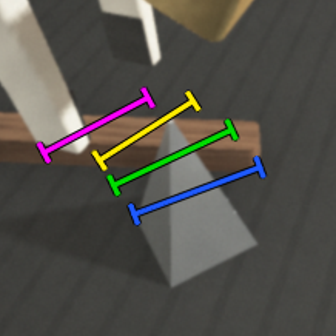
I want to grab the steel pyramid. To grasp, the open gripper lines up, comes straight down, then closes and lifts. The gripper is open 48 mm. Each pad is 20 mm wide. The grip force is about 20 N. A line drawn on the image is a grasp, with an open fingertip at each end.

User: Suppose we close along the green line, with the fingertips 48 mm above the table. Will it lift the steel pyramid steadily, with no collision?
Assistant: Yes.
